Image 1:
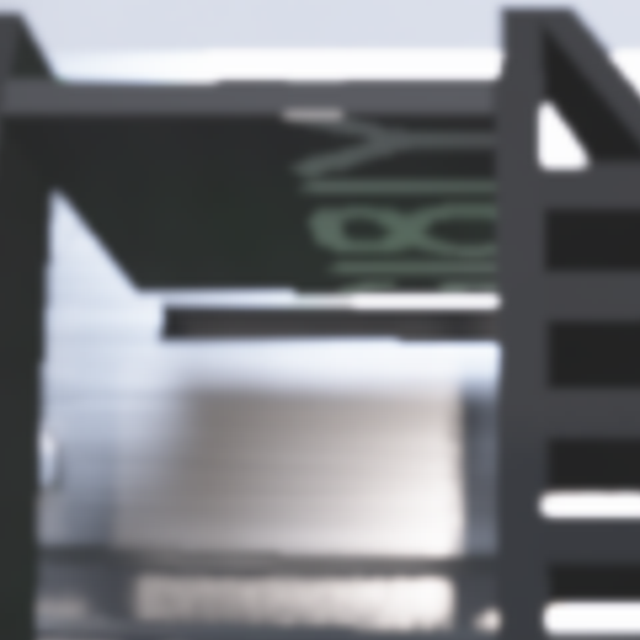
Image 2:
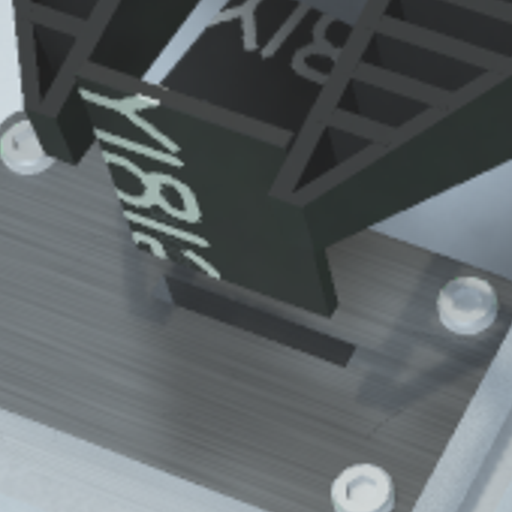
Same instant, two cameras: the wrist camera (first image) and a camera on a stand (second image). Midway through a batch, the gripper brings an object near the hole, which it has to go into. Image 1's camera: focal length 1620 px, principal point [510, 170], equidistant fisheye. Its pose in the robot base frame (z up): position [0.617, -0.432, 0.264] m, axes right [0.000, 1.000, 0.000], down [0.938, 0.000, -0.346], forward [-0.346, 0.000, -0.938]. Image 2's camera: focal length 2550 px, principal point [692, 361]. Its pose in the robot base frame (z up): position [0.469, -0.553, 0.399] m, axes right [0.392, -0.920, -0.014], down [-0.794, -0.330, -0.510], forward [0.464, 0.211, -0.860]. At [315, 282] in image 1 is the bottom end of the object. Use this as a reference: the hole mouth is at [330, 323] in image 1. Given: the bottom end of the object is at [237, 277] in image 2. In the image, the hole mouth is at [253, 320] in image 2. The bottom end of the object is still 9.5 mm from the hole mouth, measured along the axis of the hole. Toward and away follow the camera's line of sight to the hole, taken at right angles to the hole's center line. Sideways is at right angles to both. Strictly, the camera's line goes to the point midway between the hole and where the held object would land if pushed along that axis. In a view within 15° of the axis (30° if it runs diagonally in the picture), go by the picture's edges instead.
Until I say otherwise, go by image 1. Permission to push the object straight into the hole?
Yes. It's lined up and straight, so guide it straight in.
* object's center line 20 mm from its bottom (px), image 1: [275, 180]
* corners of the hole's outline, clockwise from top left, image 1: [160, 300], [506, 303], [506, 345], [157, 342]
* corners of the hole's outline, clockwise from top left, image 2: [163, 274], [357, 346], [345, 368], [149, 295]
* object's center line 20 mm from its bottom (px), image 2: [205, 172]
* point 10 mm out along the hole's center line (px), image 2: [238, 273]
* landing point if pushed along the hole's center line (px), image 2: [251, 322]
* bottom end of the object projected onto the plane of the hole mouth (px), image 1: [331, 320]
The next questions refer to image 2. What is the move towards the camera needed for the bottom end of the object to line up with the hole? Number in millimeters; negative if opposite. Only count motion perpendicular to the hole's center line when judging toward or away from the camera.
-0.2
